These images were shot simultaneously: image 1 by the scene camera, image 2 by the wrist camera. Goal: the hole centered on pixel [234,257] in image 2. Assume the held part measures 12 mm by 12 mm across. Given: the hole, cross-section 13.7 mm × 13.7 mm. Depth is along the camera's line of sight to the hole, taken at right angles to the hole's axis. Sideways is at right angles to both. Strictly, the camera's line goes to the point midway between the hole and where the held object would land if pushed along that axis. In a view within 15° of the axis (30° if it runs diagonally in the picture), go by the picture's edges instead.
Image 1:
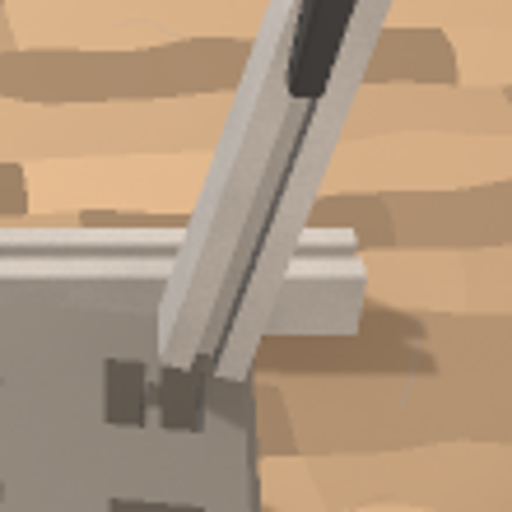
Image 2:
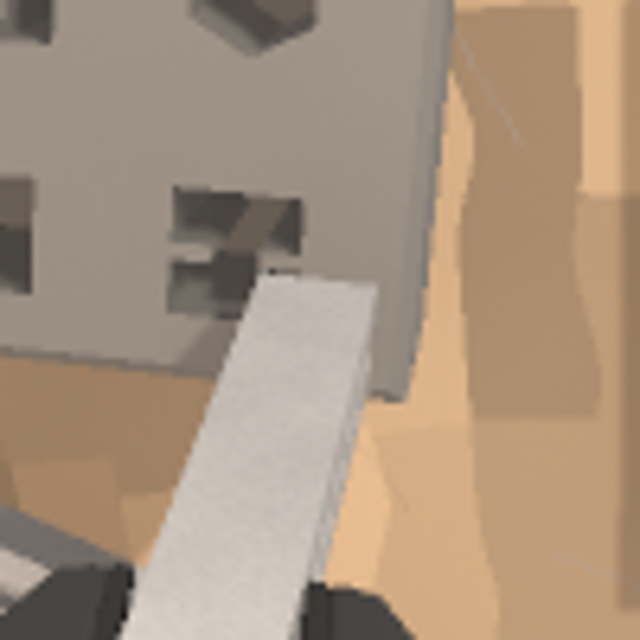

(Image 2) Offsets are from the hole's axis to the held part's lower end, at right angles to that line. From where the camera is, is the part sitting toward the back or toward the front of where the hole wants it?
back

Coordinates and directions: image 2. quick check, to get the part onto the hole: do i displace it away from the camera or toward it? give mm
toward the camera, 2.5 mm

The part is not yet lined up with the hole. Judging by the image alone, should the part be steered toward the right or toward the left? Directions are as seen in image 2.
Toward the left

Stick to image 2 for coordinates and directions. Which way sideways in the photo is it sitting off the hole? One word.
right

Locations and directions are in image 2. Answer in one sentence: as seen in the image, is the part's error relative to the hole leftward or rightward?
Its error is rightward.

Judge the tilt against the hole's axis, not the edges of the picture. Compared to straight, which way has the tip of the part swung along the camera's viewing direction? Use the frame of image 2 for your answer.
Toward the camera
